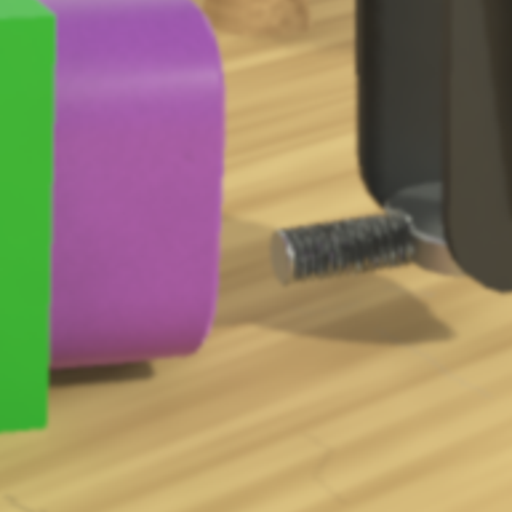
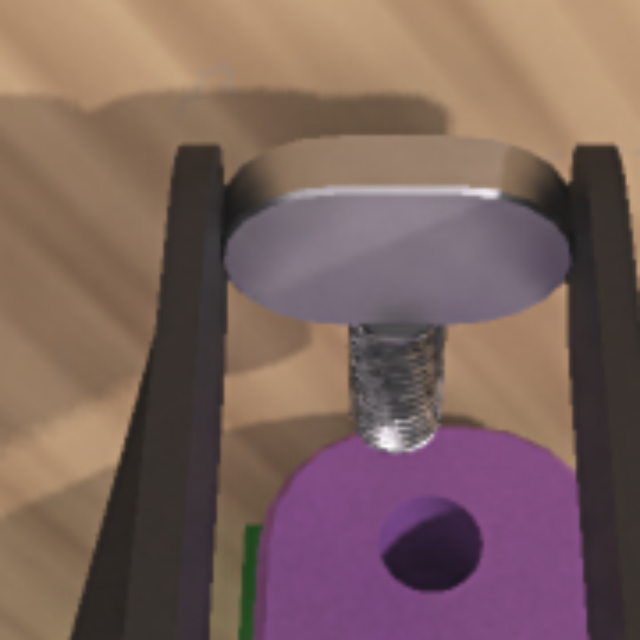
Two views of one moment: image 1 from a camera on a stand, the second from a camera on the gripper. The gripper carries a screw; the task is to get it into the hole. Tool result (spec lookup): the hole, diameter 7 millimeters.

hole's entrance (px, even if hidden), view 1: [178, 251]
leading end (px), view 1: [279, 257]
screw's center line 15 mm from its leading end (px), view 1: [414, 236]
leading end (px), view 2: [395, 413]
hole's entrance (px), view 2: [430, 543]
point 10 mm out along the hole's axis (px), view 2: [434, 461]
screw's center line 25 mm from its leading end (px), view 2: [397, 190]
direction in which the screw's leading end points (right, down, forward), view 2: [0.00, 0.71, 0.71]
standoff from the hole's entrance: 11.8 mm
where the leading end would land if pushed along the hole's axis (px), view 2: [394, 511]
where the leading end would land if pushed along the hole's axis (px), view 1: [169, 265]

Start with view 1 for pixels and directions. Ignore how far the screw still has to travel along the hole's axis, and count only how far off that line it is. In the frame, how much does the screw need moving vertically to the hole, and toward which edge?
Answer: 1.3 mm, toward the top edge

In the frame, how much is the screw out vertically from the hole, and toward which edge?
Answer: 1.3 mm, toward the bottom edge

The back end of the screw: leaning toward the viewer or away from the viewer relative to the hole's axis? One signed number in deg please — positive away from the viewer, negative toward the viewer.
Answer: -1

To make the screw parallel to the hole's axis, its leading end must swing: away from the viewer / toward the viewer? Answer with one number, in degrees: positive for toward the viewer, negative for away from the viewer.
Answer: +1

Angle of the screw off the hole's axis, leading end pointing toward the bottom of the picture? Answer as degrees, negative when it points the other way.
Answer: +4

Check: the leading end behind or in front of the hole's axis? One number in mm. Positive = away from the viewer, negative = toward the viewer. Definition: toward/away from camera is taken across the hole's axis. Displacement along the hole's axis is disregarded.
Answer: +3.1

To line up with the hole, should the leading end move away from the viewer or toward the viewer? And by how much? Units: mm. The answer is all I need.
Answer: toward, 3.1 mm

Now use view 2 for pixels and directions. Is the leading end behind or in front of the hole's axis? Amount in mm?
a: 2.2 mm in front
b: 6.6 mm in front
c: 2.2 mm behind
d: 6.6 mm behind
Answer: c

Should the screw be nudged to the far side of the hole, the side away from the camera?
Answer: No
